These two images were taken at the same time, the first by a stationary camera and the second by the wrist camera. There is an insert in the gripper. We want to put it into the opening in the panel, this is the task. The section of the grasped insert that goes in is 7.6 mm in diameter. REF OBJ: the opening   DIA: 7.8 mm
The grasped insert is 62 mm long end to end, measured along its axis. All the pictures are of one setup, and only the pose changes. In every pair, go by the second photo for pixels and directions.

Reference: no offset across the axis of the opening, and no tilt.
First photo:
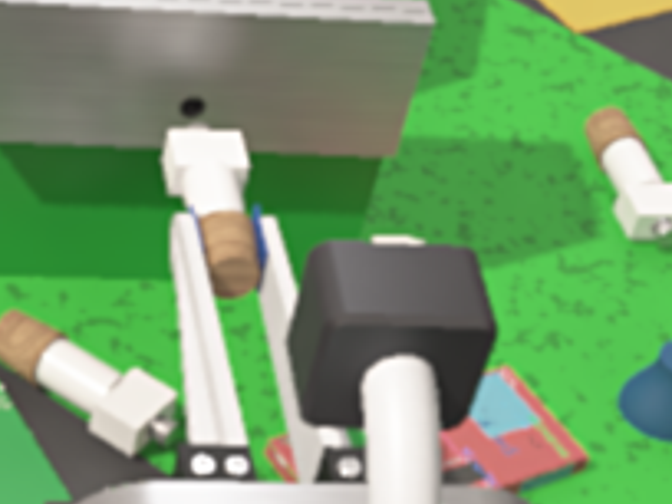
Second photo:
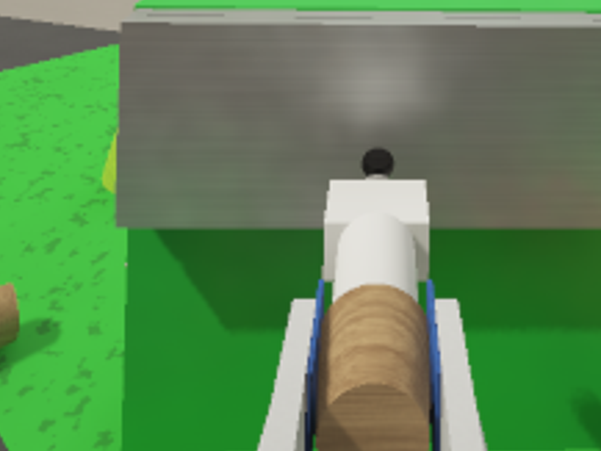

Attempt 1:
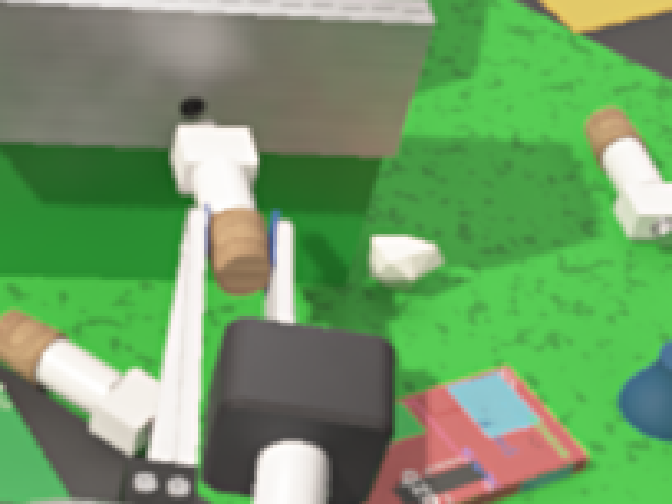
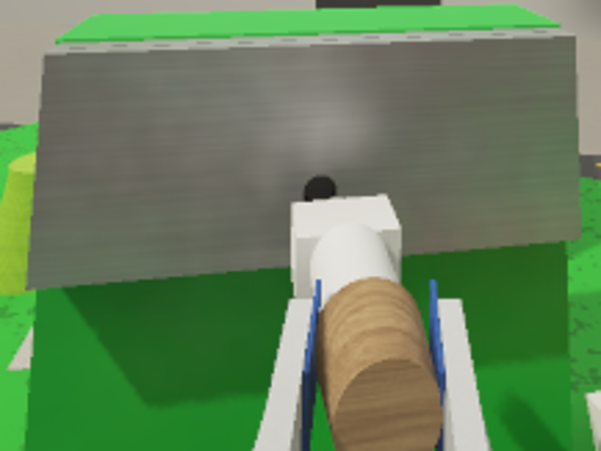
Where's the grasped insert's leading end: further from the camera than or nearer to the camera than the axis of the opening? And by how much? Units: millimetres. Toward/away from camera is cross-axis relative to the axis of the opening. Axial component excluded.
2 mm further

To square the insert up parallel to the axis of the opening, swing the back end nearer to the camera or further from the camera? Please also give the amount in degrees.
1 deg nearer

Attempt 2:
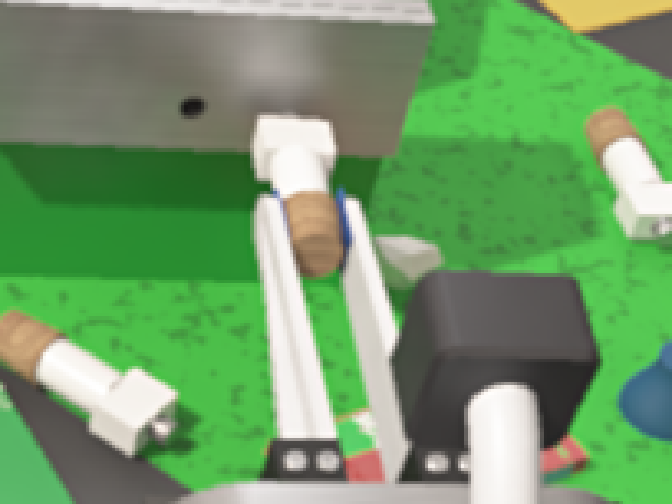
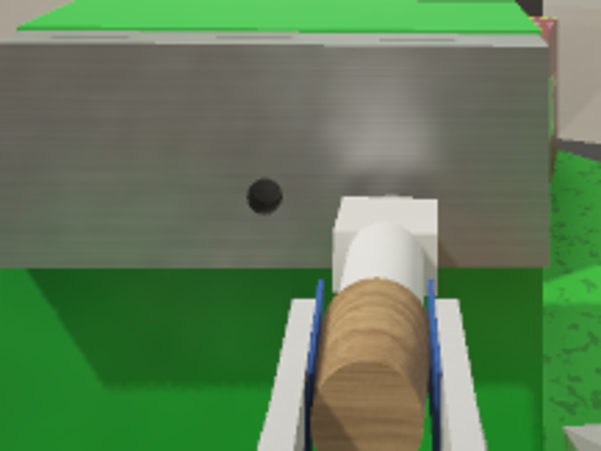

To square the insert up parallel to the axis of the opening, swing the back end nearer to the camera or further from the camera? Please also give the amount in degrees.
2 deg further
